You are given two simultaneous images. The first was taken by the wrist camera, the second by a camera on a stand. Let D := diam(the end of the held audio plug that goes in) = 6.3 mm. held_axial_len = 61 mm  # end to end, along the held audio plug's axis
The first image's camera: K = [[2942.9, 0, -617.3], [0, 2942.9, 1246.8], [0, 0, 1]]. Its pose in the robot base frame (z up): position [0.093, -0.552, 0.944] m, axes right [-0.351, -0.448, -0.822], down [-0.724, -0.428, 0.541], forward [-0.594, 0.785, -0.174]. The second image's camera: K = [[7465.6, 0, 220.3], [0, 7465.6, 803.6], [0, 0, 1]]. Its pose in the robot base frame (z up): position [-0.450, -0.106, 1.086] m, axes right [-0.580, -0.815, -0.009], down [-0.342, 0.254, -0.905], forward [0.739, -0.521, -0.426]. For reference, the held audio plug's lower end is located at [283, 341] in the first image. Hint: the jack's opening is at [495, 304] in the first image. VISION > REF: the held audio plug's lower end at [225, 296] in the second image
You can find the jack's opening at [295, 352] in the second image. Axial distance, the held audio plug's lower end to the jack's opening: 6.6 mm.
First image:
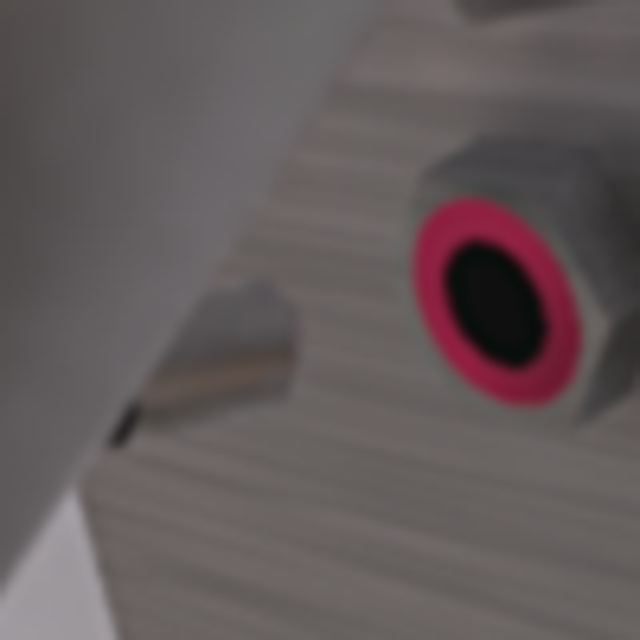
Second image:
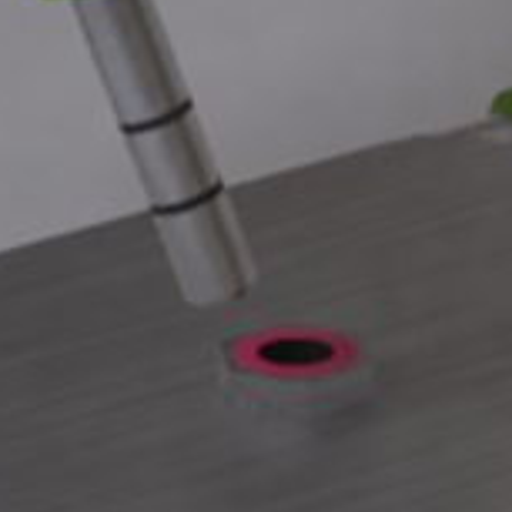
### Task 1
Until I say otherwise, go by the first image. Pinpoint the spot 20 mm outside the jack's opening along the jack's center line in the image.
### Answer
[165, 515]
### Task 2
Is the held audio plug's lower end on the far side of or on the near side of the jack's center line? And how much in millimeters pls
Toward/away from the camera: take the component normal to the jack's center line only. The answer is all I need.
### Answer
5.8 mm to the far side
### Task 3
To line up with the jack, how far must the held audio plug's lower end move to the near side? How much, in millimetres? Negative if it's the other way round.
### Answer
5.8
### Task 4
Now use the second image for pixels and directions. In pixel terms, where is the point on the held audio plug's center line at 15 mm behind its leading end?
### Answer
[163, 134]
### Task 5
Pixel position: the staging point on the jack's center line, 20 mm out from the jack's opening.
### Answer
[294, 128]
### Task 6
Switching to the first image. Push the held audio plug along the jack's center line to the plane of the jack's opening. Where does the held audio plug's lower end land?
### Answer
[387, 275]
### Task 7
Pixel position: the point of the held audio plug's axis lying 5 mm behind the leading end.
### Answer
[187, 363]
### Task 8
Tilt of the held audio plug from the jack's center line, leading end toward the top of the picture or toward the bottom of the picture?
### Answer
down
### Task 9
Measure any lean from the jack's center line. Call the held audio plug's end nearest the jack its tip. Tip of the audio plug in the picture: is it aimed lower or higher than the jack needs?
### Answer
lower
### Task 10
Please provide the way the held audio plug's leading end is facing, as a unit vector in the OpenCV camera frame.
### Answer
[0.96, -0.24, 0.11]
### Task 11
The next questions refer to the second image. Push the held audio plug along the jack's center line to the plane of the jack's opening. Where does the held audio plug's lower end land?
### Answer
[226, 370]
